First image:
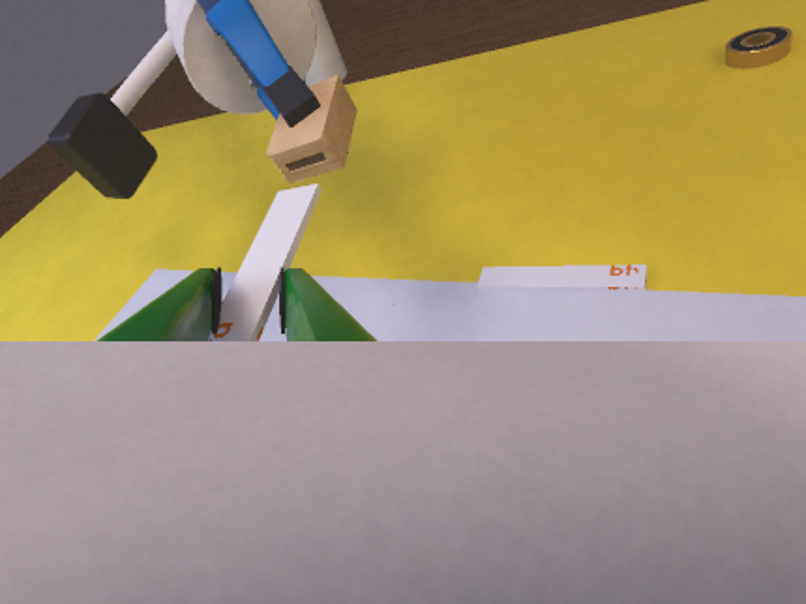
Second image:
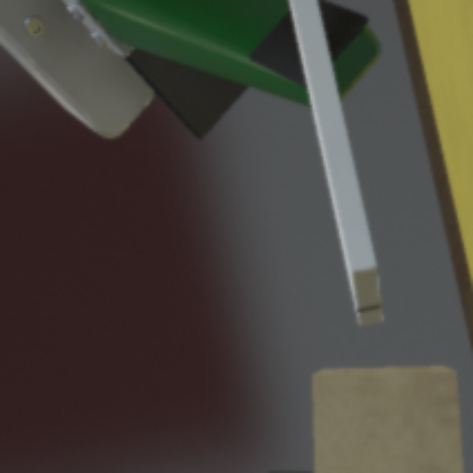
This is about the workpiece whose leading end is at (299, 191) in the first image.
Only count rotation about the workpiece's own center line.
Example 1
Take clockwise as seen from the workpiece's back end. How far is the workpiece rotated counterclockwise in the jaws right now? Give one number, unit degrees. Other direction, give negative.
26

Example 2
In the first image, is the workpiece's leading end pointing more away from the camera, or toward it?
Away

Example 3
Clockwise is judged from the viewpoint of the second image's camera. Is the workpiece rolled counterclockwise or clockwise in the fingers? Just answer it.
Clockwise
